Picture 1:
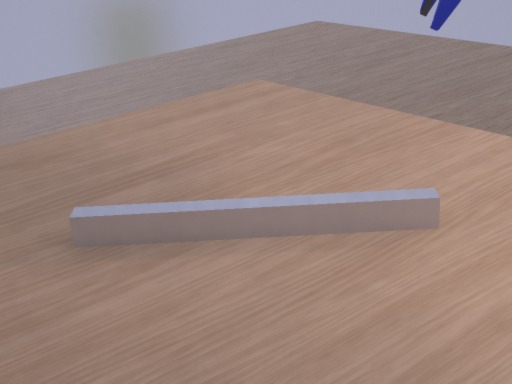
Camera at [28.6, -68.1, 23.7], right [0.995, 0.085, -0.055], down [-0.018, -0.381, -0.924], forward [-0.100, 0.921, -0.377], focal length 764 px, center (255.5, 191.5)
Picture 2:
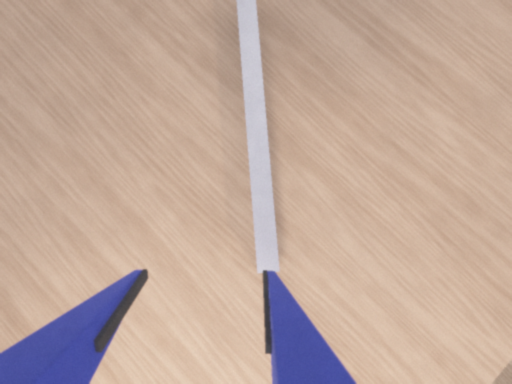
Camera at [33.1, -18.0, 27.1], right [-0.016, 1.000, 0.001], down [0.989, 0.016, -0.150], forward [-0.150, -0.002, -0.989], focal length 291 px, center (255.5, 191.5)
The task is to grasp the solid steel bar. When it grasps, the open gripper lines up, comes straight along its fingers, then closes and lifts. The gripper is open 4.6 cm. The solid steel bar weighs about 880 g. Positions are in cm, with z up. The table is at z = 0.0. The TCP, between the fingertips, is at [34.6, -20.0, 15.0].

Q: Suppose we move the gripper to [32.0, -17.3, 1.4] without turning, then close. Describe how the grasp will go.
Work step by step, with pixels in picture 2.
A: Open fingertips: [237, 223] and [289, 224]
Their height above the table: 1.4 cm
Way in: clear.
The fingers overlap it by 1.2 cm from their tips.
Width at the pads: 1.8 cm
Once gripped, the pads press on it about 5° from head-on.
Weight: about 880 g
Center of mass: [256, 126]
That's more twist than the pads can resist.
Answer: It swings in the fingers, since they grip too far from its center of mass.
